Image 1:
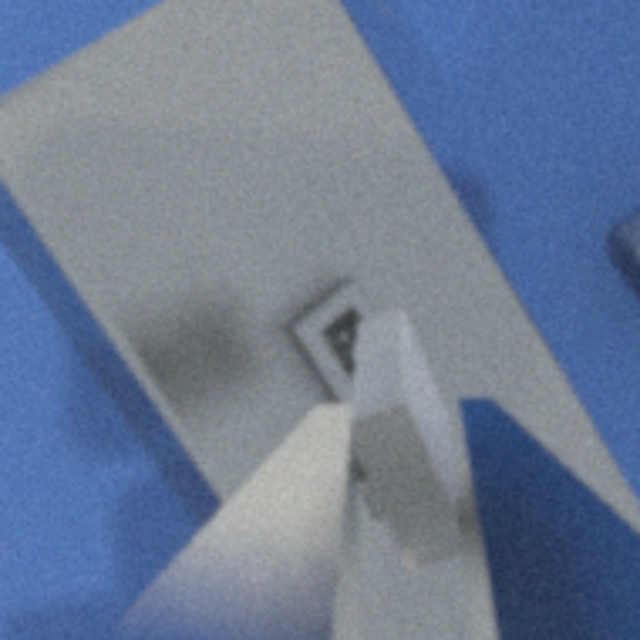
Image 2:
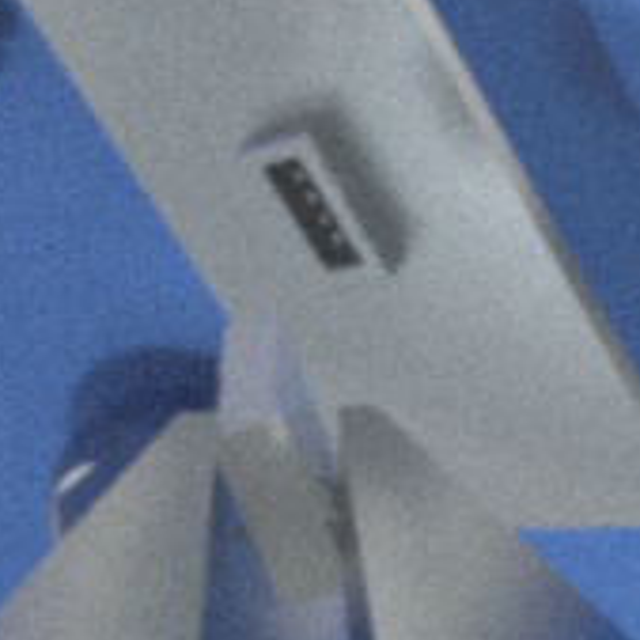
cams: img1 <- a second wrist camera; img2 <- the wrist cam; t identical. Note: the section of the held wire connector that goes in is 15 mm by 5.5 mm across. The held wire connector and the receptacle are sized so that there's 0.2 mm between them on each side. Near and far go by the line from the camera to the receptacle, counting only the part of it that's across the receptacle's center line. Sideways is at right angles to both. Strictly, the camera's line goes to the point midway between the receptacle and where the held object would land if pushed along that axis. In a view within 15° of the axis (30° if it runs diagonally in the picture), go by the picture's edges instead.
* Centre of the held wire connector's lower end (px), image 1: (403, 372)
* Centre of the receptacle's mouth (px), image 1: (366, 364)
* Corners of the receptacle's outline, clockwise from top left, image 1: (319, 332), (353, 304), (411, 396), (380, 425)
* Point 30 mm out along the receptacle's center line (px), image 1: (495, 392)
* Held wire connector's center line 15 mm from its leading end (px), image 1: (406, 446)
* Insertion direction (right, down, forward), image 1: [-0.49, 0.12, 0.86]
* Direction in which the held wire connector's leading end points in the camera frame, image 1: [-0.02, -0.23, 0.97]
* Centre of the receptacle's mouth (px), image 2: (312, 215)
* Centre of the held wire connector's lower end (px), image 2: (276, 381)
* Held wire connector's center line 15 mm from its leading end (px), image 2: (280, 465)
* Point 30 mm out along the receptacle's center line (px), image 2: (174, 397)
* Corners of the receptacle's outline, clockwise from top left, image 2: (260, 166), (298, 155), (365, 264), (326, 272)
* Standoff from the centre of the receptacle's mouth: 22.3 mm
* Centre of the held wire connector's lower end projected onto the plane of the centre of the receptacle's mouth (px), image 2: (368, 246)
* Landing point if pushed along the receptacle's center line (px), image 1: (318, 354)
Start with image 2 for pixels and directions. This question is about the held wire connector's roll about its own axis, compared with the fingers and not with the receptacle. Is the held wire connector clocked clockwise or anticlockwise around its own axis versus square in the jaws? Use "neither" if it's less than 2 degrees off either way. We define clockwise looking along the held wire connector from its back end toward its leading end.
Anticlockwise
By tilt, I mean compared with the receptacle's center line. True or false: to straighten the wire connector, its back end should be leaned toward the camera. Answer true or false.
false
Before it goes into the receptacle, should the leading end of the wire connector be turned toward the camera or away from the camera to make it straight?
toward
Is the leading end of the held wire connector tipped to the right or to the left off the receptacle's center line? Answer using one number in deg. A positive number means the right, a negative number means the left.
-15
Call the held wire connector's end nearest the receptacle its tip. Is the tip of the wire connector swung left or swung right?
It's swung left.
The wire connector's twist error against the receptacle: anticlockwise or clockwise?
The twist error is clockwise.
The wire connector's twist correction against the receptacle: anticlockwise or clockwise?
The twist correction is anticlockwise.
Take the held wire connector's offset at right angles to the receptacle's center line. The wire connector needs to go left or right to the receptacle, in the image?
Left
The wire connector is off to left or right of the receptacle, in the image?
Right
